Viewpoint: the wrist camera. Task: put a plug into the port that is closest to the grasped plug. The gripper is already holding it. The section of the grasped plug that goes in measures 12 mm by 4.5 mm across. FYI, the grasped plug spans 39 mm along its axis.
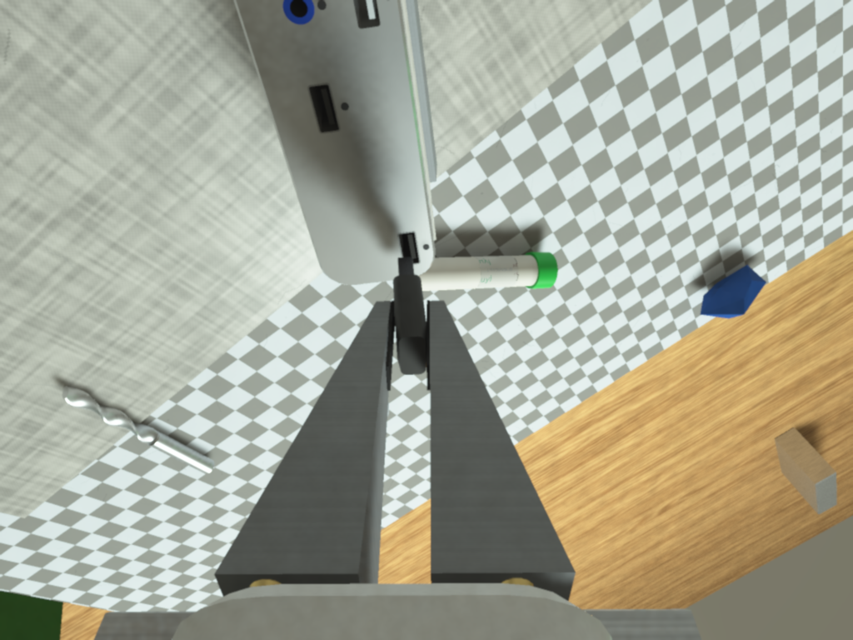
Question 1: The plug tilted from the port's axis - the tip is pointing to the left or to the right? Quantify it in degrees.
left, 1°
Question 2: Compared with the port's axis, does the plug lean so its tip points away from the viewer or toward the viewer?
away
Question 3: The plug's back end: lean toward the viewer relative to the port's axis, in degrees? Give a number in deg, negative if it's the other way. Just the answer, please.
+9
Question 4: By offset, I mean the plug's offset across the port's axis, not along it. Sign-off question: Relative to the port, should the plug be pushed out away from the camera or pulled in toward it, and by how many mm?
In toward the camera, 4 mm
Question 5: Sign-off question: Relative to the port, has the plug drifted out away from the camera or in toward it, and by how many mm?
Out away from the camera, 4 mm
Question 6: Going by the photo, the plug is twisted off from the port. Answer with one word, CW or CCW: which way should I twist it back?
CCW
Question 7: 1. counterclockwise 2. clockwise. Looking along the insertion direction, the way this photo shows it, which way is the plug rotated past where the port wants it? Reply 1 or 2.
2
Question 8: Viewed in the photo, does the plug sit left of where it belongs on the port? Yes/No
Yes
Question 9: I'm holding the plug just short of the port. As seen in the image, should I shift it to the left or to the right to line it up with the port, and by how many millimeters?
To the right, 1 mm
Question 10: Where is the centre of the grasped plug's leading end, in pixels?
(405, 273)
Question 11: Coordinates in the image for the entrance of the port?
(409, 248)
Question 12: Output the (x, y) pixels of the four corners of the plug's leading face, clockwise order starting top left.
(397, 257), (412, 256), (413, 289), (399, 290)
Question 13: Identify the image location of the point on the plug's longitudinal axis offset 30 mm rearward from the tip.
(410, 333)
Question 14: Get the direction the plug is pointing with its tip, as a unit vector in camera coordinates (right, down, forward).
[-0.07, -0.59, 0.80]
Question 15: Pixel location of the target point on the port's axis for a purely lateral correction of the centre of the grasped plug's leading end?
(410, 264)
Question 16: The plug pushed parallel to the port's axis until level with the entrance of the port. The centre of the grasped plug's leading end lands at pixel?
(404, 258)
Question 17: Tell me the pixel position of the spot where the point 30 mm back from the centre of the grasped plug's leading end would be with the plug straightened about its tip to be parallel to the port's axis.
(409, 347)
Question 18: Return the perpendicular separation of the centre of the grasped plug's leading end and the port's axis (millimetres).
4 mm
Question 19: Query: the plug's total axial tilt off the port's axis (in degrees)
10°
